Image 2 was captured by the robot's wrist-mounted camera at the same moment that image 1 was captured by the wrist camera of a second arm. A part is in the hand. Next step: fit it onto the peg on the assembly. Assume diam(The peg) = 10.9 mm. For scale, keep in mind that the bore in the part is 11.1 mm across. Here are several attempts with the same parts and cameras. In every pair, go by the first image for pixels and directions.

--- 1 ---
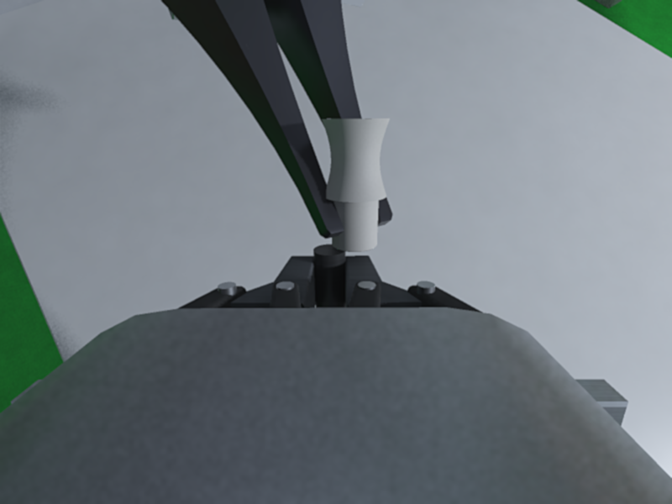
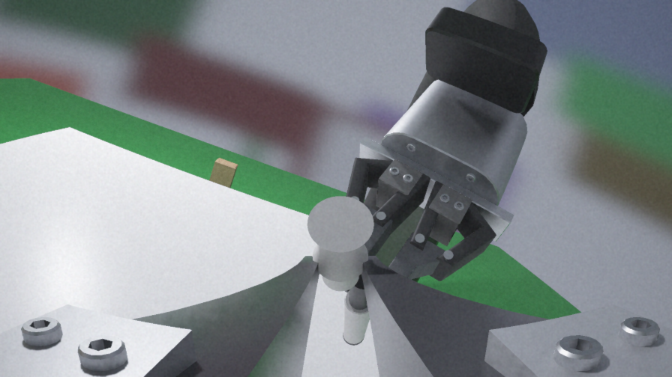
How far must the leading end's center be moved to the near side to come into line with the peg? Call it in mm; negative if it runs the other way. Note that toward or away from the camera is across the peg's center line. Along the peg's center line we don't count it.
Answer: 5
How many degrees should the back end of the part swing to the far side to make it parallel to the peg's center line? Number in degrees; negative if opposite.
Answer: 0.0
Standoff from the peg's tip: 0 mm

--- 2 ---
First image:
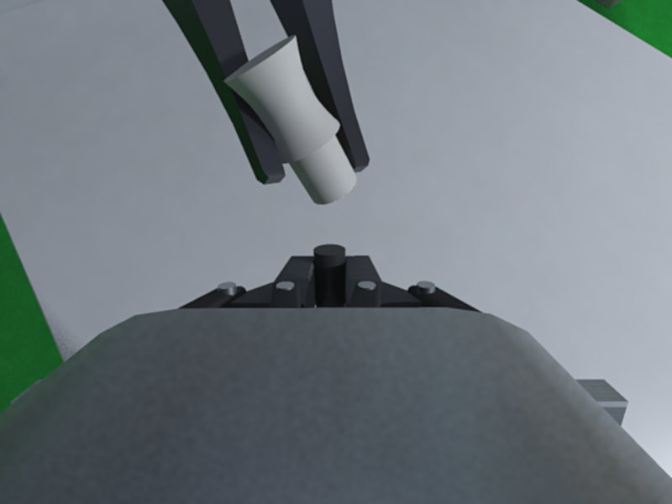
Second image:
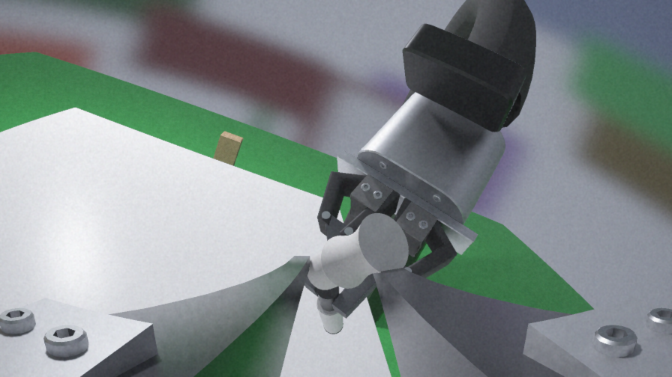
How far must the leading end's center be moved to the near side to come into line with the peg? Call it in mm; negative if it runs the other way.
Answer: -1
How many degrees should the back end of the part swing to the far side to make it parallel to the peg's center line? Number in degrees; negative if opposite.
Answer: 18.7
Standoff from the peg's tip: 21 mm

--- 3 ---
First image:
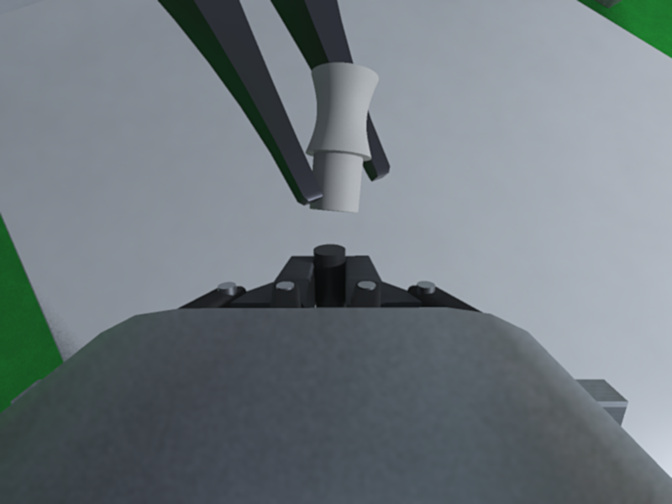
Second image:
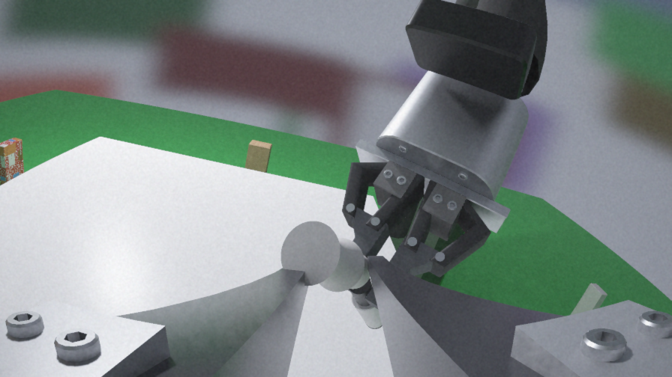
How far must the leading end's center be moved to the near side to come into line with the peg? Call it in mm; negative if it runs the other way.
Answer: -1
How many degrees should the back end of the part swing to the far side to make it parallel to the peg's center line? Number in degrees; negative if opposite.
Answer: -14.2
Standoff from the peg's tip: 13 mm
